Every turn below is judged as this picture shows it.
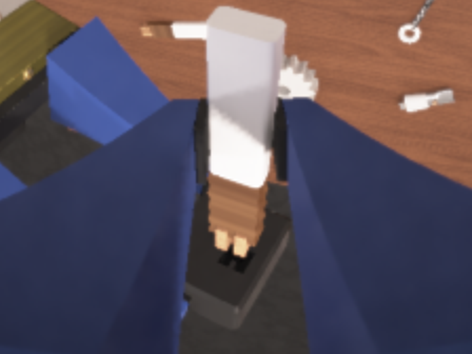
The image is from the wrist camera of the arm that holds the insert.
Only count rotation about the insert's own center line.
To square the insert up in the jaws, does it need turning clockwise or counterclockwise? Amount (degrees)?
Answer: 22.4° counterclockwise
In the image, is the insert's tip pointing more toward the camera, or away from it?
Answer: away
